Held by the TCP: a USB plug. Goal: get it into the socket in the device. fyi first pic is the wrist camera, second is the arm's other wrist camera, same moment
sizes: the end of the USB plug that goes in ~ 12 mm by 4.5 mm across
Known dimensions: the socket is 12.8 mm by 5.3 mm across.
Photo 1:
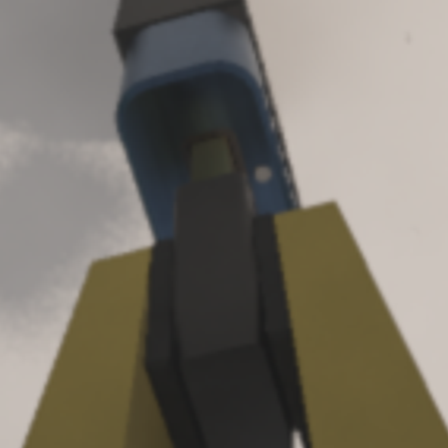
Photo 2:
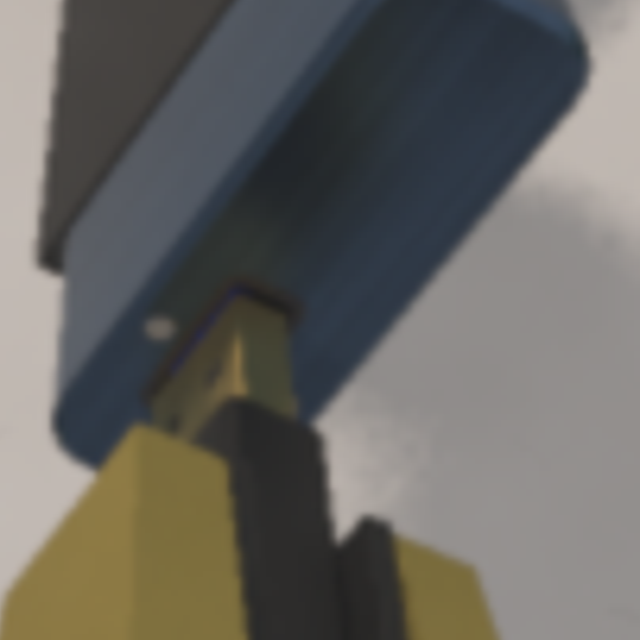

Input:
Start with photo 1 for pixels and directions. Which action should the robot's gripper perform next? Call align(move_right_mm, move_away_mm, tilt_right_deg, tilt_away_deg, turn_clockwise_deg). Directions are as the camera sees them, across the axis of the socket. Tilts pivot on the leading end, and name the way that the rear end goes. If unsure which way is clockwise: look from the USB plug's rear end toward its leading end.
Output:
align(-0.1, 0.4, 0, 0, 0)
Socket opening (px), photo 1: [220, 183]
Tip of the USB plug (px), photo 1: [221, 181]
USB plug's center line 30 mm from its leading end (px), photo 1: [232, 333]
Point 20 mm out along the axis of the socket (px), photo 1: [228, 275]
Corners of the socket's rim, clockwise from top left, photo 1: [186, 144], [227, 133], [253, 221], [213, 231]
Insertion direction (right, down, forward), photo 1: [0.00, -0.31, 0.95]
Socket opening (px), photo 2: [222, 353]
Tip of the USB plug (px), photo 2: [218, 357]
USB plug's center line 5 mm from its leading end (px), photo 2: [220, 405]
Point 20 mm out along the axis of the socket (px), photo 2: [231, 563]
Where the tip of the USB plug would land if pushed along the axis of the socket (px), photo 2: [218, 356]
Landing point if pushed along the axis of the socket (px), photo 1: [221, 180]
